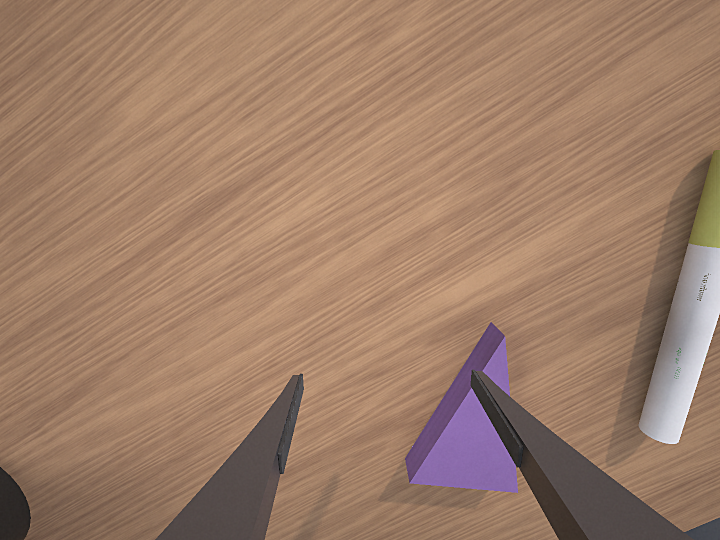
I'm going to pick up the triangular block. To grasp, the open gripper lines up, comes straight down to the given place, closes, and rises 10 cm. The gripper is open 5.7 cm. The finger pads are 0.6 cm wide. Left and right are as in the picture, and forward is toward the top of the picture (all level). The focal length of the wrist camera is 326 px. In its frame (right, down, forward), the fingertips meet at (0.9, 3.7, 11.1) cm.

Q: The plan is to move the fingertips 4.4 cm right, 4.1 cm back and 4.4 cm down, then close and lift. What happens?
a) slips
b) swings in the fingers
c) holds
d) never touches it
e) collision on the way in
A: c

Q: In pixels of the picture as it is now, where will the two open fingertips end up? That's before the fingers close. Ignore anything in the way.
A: (408, 400) and (520, 397)

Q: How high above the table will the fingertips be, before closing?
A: 0.8 cm

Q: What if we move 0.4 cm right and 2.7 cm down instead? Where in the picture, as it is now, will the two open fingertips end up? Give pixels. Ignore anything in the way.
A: (323, 343) and (459, 340)
